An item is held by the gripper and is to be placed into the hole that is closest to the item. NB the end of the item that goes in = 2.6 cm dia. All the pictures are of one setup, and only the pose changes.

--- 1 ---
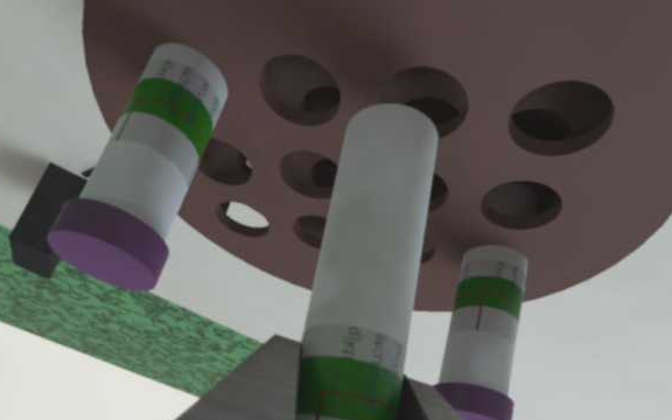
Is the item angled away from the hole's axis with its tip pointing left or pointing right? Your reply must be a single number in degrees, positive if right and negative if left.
-4.4
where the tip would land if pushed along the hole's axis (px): [402, 95]
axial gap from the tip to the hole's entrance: 15.5 mm

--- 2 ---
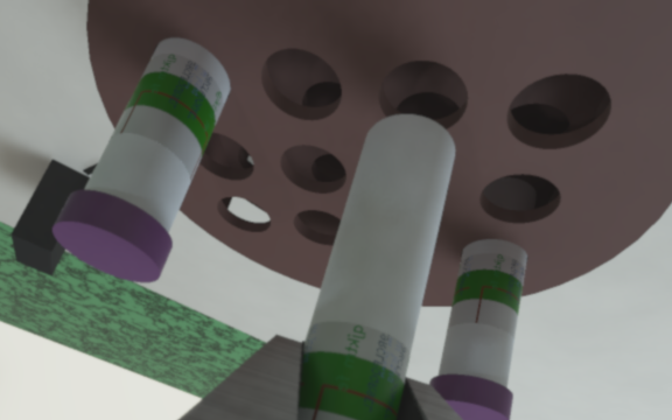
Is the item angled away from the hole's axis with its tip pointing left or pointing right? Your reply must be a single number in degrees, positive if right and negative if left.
0.0
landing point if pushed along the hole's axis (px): [422, 100]
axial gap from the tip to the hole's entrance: 18.5 mm

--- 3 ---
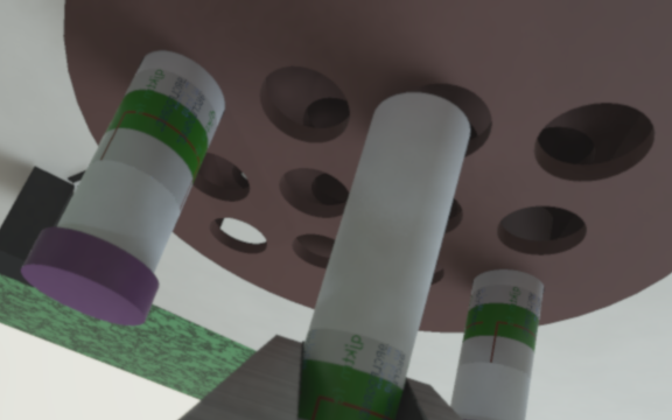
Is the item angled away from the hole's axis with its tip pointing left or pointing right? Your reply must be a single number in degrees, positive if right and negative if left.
+1.4
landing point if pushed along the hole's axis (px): [422, 119]
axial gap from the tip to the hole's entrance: 1.9 mm

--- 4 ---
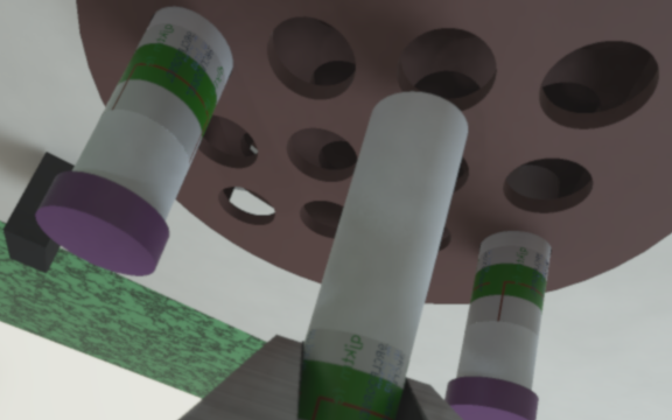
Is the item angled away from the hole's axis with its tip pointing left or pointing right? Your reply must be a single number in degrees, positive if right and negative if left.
+0.9
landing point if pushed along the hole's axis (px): [430, 79]
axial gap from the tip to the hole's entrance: 16.3 mm

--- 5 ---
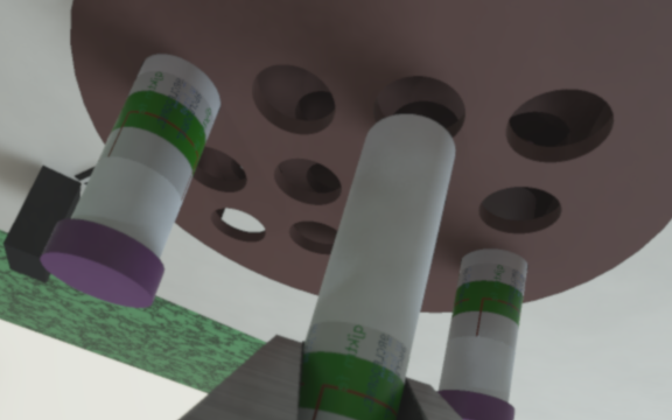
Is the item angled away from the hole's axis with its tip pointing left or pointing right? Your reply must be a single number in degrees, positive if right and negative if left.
+1.1
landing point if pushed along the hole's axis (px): [416, 119]
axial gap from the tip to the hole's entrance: 10.4 mm

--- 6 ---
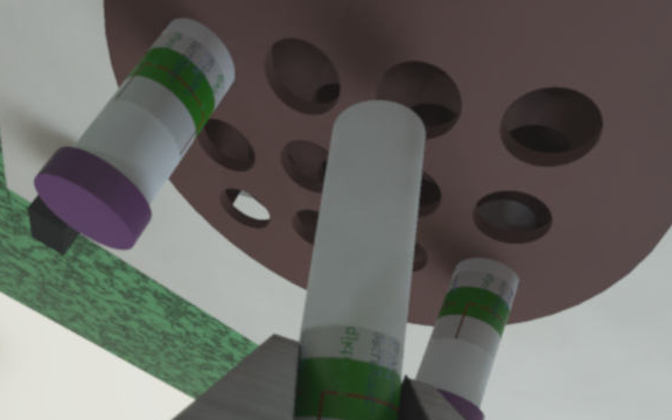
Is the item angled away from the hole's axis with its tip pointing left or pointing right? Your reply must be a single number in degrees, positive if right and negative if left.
-15.5
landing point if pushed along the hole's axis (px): [400, 87]
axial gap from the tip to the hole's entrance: 19.3 mm

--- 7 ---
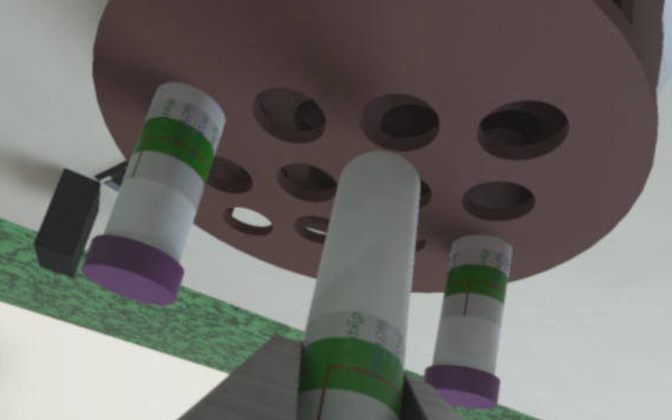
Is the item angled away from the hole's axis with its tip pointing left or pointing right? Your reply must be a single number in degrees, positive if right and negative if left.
-2.3
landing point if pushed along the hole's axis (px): [392, 127]
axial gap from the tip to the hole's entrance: 22.6 mm

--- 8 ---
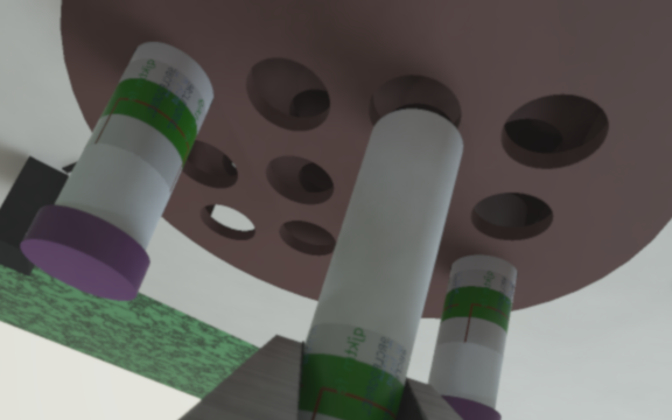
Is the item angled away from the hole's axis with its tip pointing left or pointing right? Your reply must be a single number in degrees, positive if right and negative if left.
+1.1
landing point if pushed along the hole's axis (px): [422, 118]
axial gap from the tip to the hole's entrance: 9.0 mm
